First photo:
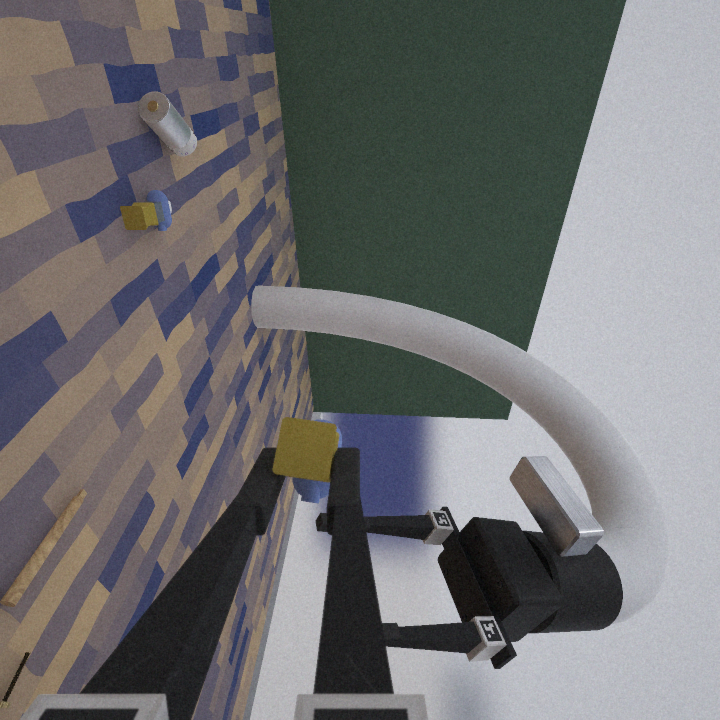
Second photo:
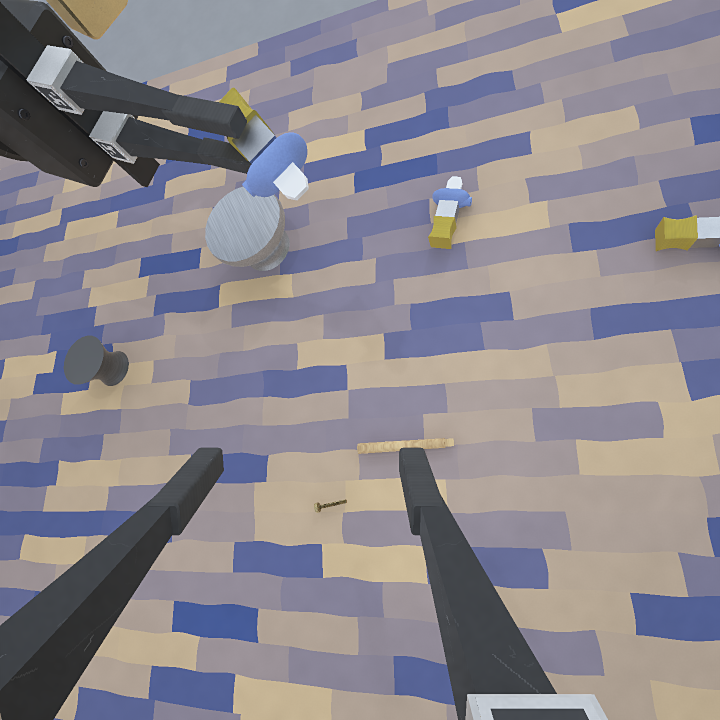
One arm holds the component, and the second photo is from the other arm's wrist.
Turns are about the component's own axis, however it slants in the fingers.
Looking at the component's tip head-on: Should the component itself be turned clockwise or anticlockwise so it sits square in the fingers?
clockwise

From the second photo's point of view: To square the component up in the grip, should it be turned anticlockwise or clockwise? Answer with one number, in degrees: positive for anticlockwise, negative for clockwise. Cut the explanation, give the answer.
-8

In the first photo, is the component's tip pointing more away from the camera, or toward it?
away

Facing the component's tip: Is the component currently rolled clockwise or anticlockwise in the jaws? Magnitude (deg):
anticlockwise, 8°

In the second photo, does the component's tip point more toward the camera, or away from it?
toward
